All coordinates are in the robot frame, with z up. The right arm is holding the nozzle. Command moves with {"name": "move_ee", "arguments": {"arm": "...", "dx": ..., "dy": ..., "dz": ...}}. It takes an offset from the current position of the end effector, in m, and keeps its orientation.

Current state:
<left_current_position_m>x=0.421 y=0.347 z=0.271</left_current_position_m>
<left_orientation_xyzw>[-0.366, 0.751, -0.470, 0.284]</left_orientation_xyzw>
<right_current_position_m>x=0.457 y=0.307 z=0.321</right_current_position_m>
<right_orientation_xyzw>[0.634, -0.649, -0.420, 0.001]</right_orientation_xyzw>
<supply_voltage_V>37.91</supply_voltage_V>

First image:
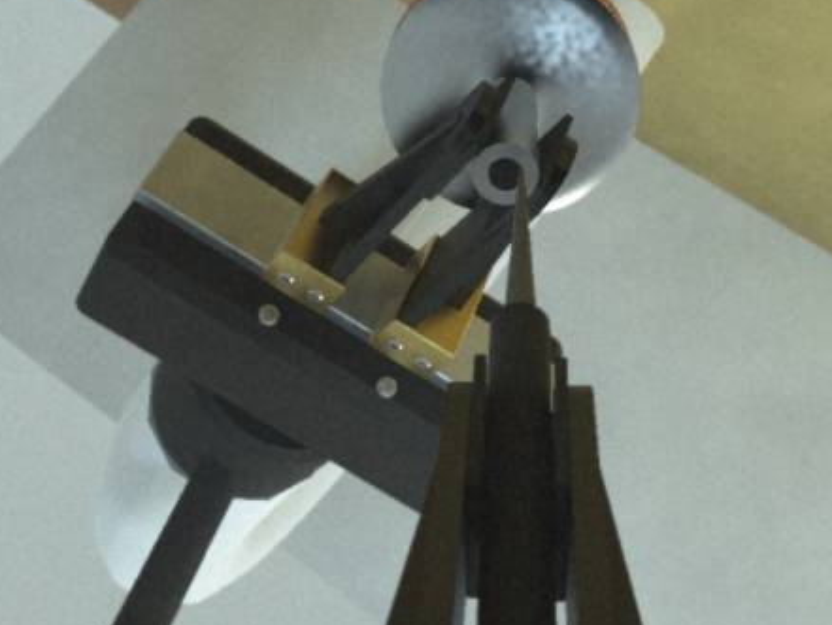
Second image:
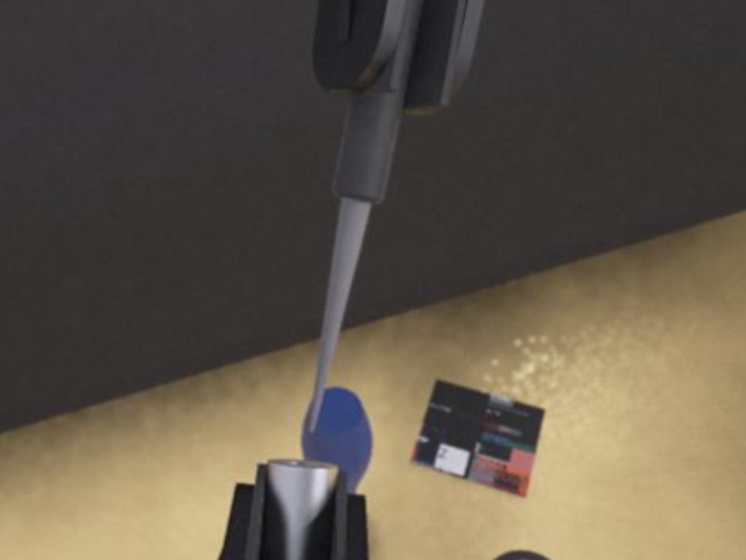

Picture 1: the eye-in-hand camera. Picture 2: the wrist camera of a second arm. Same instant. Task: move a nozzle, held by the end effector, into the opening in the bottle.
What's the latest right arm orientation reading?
[0.634, -0.649, -0.420, 0.001]
